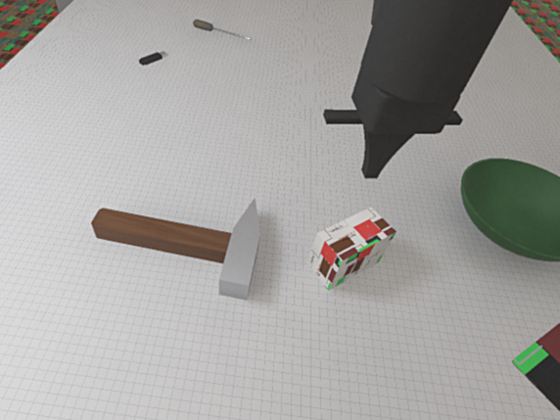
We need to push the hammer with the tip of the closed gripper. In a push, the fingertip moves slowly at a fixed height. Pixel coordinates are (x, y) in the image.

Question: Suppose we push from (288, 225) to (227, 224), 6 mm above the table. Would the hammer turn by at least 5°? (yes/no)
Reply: yes
